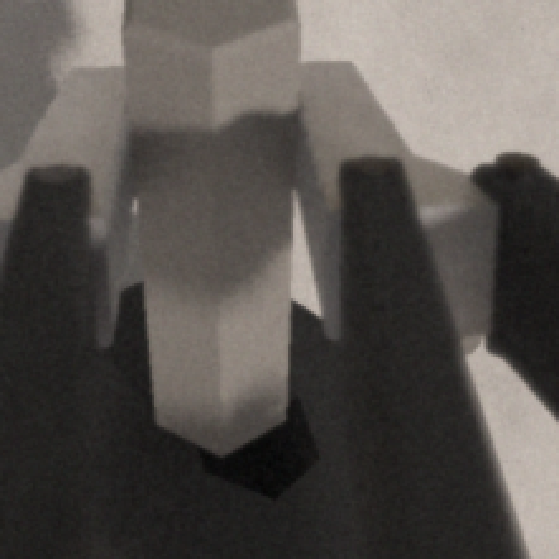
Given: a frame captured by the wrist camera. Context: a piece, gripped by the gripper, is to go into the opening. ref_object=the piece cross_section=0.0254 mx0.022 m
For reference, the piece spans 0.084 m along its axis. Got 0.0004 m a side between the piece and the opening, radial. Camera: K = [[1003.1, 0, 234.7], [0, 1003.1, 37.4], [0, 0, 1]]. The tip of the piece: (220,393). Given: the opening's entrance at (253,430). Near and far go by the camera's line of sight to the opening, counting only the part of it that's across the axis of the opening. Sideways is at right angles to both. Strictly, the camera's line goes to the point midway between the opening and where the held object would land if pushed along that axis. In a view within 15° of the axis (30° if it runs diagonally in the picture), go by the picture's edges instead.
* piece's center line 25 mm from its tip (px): (218,300)
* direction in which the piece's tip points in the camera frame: [0.01, 0.81, 0.59]
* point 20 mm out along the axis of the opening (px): (290,364)
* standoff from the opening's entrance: 8 mm
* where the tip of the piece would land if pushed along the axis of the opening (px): (207,419)
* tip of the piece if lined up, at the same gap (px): (267,405)
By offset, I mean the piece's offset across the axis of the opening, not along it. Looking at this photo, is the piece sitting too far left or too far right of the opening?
It's sitting too far left.
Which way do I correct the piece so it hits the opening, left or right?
right
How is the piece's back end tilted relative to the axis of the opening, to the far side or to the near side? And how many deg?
near side, 8 degrees
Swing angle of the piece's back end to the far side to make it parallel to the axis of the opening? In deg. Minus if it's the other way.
8
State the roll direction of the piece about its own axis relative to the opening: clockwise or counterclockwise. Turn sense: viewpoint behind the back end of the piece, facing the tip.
clockwise
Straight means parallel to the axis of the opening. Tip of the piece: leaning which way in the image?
Right
